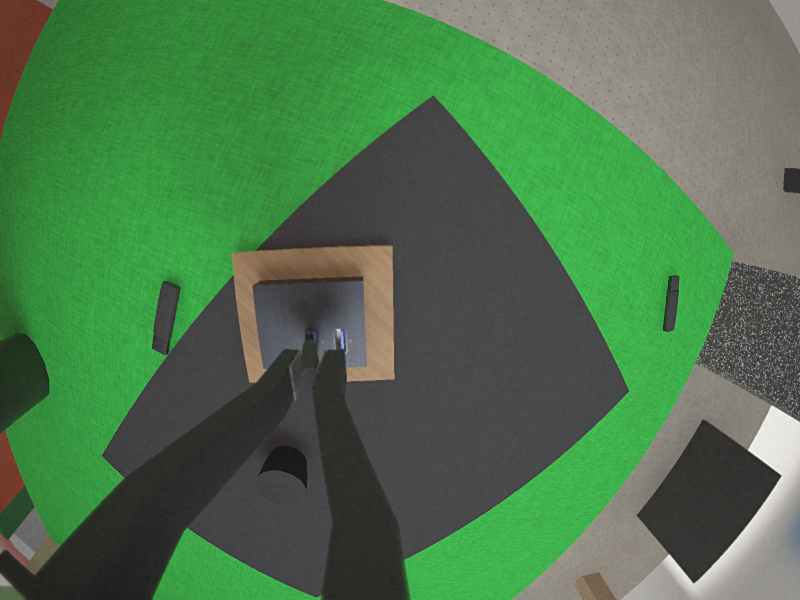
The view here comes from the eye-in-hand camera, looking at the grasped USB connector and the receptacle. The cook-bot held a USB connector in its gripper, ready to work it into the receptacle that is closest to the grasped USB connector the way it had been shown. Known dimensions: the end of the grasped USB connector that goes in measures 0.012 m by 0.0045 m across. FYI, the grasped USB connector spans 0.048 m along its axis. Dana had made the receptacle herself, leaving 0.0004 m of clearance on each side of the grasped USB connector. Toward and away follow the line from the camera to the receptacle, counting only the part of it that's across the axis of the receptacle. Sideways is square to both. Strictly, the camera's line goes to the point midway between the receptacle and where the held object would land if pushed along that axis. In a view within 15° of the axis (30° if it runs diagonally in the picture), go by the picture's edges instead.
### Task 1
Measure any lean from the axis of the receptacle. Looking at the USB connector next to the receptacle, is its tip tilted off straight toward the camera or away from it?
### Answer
Its tip is tilted off away from the camera.

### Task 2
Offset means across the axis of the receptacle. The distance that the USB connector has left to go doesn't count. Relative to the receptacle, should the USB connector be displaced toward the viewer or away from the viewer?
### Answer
Toward the viewer

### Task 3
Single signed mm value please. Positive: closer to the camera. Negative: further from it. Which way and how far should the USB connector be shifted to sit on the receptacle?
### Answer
1.7

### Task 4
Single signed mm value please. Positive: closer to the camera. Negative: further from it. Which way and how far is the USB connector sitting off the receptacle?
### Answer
-1.7

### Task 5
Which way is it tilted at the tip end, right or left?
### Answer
left
